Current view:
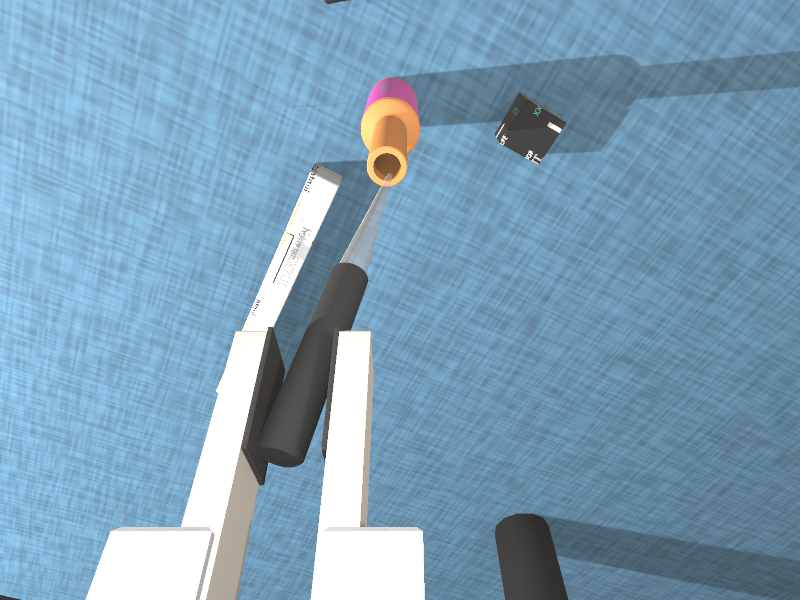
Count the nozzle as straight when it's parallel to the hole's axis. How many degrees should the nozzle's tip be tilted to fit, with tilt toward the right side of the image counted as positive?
-10°
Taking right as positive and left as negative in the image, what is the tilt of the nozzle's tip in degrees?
10°
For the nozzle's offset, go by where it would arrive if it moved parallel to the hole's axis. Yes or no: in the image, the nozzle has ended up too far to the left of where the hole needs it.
No
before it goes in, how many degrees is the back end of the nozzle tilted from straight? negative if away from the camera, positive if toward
-18°
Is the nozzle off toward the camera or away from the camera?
away from the camera
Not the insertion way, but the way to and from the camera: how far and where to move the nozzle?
2 mm closer to the camera
